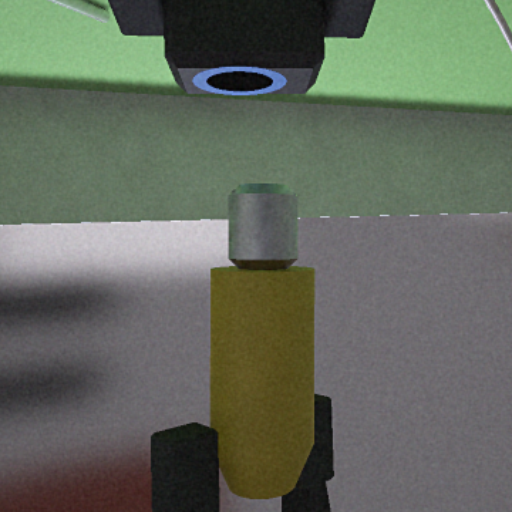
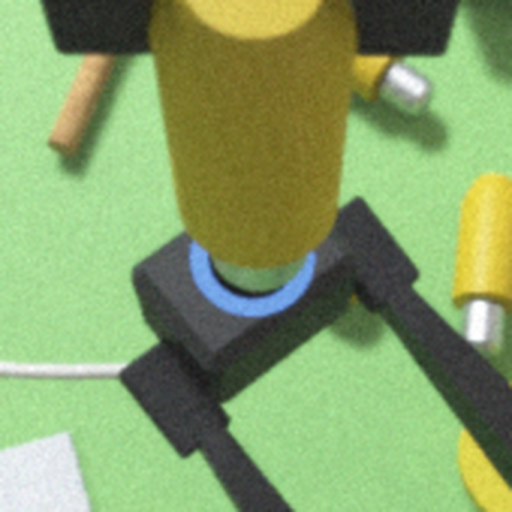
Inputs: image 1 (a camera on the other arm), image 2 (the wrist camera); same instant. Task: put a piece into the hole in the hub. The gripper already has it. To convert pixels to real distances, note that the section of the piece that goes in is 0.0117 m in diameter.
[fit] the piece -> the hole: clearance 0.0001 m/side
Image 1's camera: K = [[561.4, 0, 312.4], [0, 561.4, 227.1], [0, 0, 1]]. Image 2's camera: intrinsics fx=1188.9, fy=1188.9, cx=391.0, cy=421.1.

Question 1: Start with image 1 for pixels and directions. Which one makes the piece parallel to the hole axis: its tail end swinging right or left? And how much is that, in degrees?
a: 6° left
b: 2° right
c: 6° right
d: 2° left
b
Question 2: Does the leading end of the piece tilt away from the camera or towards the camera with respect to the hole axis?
Towards
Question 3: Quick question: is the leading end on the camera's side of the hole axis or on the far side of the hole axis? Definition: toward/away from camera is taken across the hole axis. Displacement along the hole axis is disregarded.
Camera's side
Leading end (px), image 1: (263, 185)
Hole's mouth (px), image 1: (240, 81)
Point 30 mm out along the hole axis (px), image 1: (244, 248)
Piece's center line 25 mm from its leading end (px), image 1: (262, 334)
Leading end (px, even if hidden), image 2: (259, 251)
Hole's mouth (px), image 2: (252, 257)
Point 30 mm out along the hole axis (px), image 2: (248, 156)
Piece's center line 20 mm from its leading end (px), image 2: (257, 167)
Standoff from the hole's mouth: 19.6 mm
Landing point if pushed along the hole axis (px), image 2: (261, 307)
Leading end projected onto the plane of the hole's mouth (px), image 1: (260, 70)
